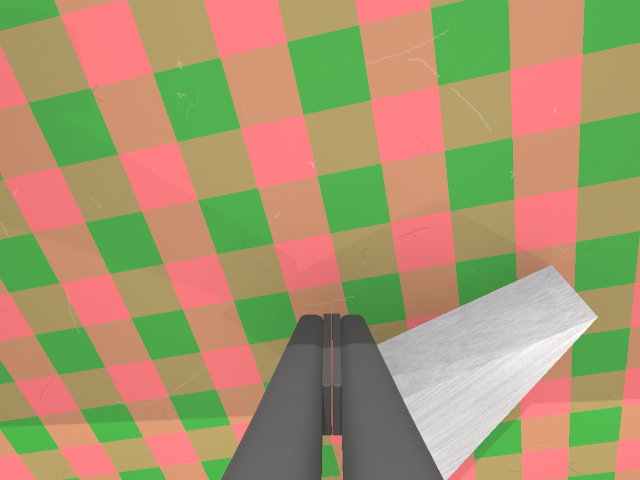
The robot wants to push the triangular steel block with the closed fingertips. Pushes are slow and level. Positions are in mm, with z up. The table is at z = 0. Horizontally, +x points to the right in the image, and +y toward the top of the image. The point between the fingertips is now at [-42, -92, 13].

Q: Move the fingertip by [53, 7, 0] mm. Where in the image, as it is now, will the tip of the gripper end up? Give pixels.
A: [517, 318]

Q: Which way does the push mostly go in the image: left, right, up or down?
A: right

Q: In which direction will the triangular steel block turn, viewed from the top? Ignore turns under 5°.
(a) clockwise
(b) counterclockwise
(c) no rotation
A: a

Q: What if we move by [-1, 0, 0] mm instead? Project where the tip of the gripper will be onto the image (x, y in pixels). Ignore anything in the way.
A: [329, 336]

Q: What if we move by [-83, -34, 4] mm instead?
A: [76, 422]

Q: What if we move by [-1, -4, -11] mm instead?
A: [329, 326]
